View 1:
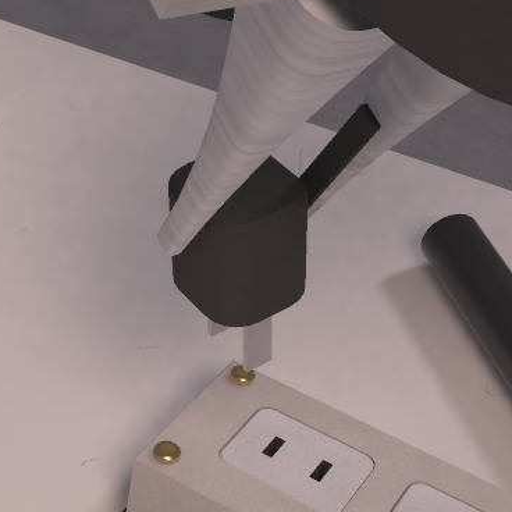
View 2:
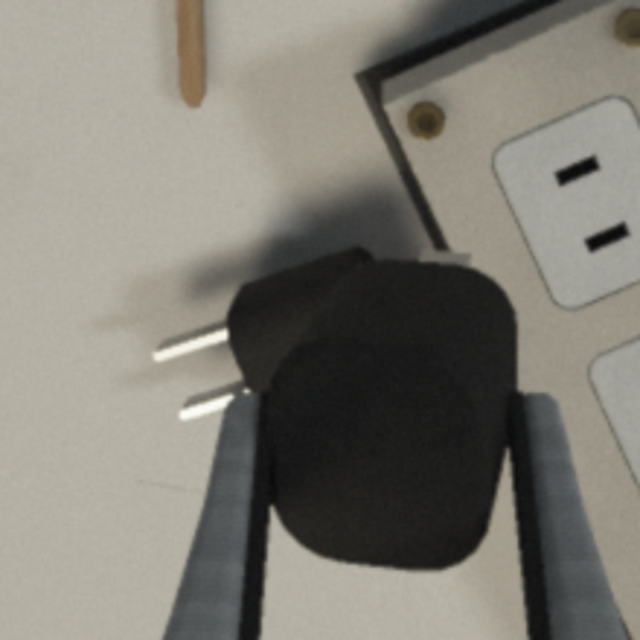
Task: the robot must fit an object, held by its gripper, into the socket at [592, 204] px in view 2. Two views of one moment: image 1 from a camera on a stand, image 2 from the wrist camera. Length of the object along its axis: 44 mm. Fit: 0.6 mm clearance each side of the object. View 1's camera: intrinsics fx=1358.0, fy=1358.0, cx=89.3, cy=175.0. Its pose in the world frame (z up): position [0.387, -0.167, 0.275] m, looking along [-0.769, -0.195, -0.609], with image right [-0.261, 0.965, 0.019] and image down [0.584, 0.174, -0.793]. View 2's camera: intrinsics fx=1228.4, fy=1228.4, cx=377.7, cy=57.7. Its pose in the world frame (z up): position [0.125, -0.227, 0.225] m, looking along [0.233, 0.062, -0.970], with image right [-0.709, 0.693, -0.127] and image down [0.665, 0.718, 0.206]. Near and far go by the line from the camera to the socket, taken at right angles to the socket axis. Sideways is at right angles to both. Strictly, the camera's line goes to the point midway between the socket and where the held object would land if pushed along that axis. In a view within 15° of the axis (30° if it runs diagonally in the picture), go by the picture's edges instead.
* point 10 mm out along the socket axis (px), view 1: x=304, y=426
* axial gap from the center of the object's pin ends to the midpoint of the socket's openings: 43 mm
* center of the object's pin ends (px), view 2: x=447, y=302
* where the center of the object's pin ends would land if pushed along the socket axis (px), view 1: x=209, y=497
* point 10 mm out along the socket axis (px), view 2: x=603, y=220
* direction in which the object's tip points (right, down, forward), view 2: [0.21, -0.16, 0.96]
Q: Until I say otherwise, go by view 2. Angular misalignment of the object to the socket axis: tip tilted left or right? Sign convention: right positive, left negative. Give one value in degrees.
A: 12
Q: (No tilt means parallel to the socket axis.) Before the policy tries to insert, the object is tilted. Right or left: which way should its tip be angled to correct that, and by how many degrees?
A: Left, 12 degrees
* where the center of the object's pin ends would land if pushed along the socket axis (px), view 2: x=432, y=212
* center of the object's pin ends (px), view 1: x=239, y=347
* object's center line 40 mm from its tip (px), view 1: x=237, y=201
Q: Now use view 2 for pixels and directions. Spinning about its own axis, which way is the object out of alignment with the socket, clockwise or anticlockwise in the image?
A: It's out clockwise.
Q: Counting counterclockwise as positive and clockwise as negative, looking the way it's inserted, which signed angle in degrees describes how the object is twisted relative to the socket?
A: -25°
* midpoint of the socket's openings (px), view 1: x=297, y=458
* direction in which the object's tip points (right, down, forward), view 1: [0.08, 0.79, 0.61]
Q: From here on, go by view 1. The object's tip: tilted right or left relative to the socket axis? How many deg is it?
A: right, 8 deg
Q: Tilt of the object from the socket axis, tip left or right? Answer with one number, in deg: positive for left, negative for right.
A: -8
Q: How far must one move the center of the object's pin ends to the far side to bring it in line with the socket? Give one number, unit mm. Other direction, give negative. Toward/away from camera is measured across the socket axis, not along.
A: 20
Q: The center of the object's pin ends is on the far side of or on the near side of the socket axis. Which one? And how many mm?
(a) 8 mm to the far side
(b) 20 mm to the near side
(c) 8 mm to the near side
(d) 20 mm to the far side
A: b
